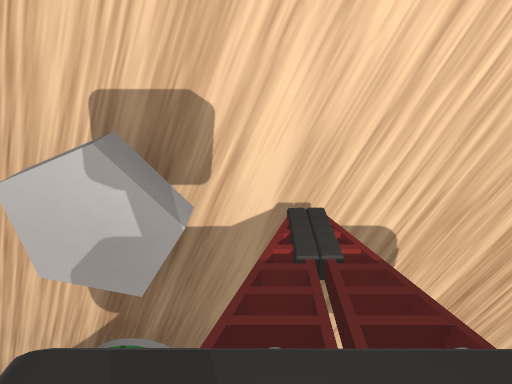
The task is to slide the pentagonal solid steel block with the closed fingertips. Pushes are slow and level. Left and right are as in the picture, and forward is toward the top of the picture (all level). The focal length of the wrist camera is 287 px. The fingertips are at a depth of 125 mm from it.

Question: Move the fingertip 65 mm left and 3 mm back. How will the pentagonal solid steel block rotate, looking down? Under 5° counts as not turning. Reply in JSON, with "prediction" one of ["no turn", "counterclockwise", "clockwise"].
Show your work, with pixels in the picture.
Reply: The push goes from [305, 217] to [158, 222].
In the picture, it goes mostly left.
The center of mass is at [102, 221]. Projected to the push's height, it's at [97, 225].
The push's line passes through the center of mass.
Pushing left, through the center of mass, slides it with almost no turn.
Answer: {"prediction": "no turn"}
